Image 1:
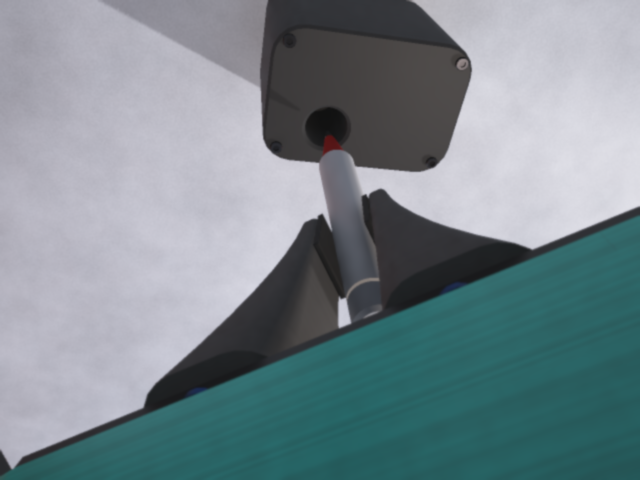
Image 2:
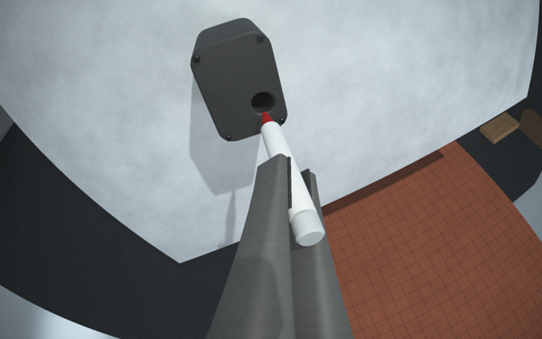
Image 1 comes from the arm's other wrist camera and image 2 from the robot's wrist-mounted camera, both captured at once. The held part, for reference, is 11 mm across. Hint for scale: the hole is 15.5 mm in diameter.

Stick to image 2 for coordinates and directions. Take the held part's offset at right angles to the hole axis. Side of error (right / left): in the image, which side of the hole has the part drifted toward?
Left

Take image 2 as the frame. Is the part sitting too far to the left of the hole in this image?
Yes

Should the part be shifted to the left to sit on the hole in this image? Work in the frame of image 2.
No
